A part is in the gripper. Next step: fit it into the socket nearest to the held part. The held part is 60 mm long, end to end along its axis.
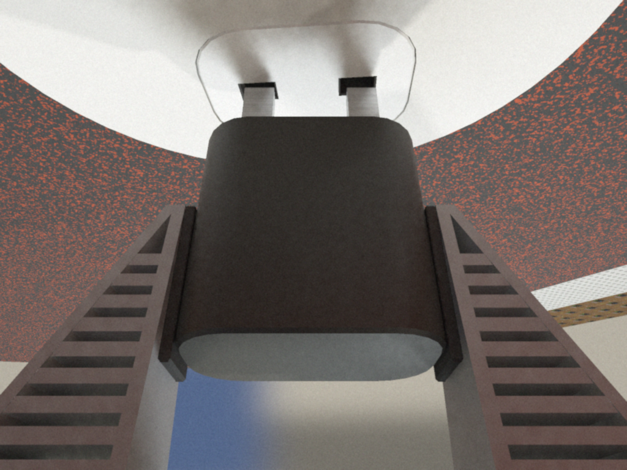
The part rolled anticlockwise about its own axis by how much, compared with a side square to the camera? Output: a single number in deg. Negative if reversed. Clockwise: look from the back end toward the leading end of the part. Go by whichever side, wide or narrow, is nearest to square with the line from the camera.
0
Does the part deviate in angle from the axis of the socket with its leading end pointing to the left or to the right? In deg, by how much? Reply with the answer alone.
1° right
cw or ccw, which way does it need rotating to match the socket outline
ccw
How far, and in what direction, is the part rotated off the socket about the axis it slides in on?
4 degrees clockwise
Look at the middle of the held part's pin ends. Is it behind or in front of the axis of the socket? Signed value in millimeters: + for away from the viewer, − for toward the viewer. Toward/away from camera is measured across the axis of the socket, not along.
-0.9
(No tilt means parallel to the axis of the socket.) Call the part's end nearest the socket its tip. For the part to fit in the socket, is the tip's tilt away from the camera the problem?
Yes
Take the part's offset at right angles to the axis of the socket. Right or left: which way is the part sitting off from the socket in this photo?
right
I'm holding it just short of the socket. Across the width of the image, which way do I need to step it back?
To the left.
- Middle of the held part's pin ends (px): [310, 93]
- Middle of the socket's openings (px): [307, 89]
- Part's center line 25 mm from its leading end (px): [310, 181]
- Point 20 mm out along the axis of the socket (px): [308, 167]
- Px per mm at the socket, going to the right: 4.5
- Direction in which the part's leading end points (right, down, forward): [0.00, -0.83, 0.56]
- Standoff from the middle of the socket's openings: 2.0 mm
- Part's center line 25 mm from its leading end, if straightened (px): [312, 195]
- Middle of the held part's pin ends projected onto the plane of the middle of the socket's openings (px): [310, 86]
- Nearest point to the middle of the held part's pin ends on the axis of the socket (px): [307, 96]
